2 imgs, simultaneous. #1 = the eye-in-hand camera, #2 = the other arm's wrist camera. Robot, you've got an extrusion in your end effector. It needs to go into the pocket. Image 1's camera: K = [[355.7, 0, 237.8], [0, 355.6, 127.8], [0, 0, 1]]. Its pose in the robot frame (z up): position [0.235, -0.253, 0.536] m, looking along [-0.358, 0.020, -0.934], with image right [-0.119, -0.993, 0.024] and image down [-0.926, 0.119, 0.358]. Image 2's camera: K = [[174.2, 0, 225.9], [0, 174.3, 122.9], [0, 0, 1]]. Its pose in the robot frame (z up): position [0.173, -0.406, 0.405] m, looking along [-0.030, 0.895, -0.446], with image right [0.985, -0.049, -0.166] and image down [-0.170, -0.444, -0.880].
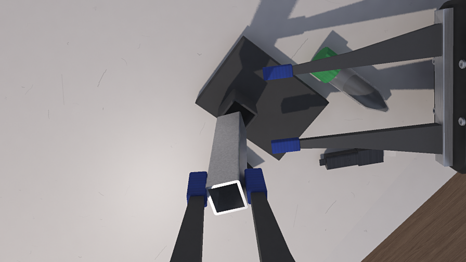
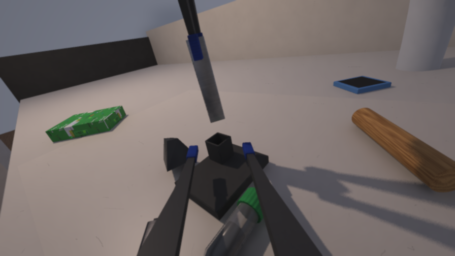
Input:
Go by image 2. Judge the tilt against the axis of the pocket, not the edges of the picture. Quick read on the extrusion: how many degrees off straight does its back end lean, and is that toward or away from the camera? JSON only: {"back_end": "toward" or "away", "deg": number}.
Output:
{"back_end": "away", "deg": 3}
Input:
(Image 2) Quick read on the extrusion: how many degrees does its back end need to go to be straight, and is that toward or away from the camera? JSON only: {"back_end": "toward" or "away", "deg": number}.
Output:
{"back_end": "toward", "deg": 3}
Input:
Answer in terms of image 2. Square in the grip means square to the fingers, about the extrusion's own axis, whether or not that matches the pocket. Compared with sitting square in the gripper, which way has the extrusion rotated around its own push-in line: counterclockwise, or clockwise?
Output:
It has rotated counterclockwise, by 14 degrees.
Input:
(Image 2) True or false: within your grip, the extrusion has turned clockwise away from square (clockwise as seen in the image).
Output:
False
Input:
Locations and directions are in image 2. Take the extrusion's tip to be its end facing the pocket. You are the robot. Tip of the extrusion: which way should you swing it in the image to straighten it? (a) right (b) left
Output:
b
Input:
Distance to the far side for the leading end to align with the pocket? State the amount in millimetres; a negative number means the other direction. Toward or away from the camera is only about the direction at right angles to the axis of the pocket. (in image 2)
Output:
-3.3
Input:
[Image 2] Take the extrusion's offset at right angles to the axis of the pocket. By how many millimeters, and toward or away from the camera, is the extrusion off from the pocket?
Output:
3.3 mm away from the camera.
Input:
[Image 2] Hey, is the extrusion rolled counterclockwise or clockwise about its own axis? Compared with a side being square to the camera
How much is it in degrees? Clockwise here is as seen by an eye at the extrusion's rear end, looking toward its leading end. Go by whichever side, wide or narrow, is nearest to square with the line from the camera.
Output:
Can't tell exactly from this view: somewhere between 3° clockwise and 29° counterclockwise. I'd look again from closer, or from another side.
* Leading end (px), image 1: [231, 125]
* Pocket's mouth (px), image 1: [237, 117]
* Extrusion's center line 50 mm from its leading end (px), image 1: [228, 167]
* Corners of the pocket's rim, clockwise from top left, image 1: [235, 100], [255, 115], [240, 134], [220, 120]
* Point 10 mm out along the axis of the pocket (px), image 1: [237, 122]
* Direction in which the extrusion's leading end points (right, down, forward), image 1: [0.01, -0.42, 0.91]
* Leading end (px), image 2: [216, 118]
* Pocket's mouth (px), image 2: [217, 138]
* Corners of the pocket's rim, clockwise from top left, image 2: [206, 140], [217, 133], [229, 136], [218, 144]
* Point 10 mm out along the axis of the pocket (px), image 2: [216, 130]
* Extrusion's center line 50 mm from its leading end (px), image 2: [202, 68]
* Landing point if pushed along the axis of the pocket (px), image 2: [220, 136]
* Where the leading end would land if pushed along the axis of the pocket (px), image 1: [231, 113]
